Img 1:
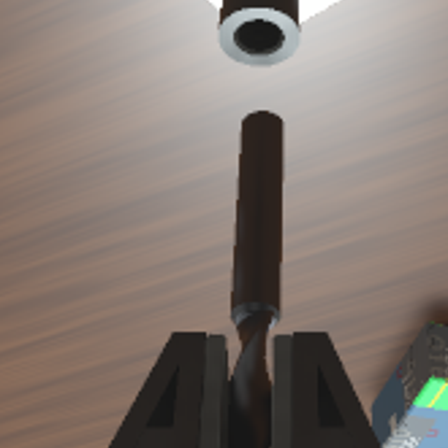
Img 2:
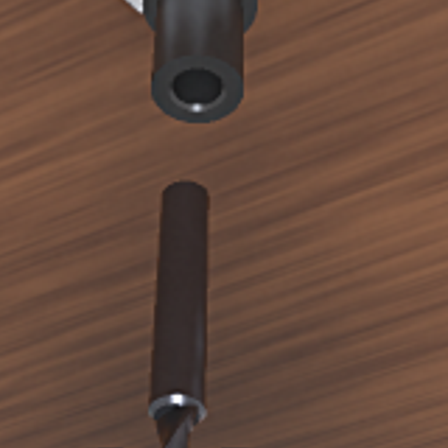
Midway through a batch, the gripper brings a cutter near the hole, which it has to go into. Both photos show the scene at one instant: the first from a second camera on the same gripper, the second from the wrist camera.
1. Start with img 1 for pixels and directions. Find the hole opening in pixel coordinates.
[259, 37]
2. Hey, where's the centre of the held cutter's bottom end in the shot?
[262, 122]
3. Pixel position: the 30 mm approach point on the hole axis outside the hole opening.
[251, 217]
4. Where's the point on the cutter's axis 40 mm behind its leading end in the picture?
[250, 437]
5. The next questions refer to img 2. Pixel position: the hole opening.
[197, 90]
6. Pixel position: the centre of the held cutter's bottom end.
[185, 193]
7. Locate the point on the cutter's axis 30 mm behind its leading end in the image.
[175, 440]
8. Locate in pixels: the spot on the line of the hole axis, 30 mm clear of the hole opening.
[190, 291]
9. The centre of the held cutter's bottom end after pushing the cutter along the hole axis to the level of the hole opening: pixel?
[189, 94]
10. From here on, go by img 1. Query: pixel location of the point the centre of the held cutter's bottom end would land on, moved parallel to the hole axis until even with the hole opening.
[266, 33]
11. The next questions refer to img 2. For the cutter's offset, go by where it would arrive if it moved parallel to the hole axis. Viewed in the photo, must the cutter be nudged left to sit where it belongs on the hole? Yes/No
No
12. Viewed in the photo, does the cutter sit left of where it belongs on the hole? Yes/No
Yes
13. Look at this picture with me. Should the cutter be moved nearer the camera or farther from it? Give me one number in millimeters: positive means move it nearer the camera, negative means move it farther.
+0.9 mm
